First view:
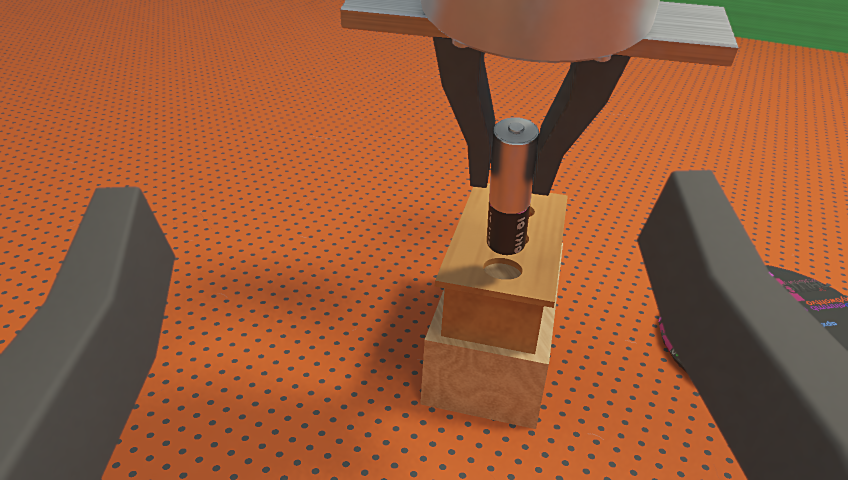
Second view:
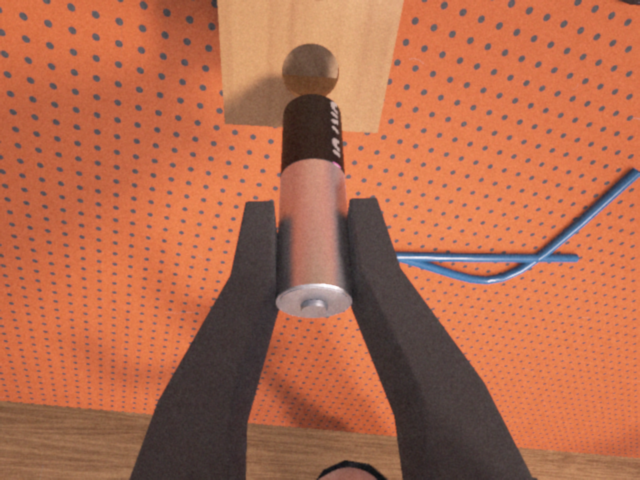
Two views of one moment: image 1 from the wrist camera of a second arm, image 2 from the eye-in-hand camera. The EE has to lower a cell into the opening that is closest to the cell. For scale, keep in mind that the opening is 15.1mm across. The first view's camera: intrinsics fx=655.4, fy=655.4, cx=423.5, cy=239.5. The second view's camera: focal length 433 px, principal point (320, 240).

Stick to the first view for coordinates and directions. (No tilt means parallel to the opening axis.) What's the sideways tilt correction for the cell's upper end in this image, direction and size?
Right, 2°
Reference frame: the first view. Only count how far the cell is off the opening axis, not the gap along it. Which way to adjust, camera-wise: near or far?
Far.
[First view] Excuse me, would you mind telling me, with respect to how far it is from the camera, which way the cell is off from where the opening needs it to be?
Too near the camera
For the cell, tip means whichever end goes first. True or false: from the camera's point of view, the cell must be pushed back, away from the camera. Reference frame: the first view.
True
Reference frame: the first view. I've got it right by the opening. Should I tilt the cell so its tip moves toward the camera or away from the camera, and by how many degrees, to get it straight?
Tip toward the camera, 15°
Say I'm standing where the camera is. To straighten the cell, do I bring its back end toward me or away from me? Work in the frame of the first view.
Away
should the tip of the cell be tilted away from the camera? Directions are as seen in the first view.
no
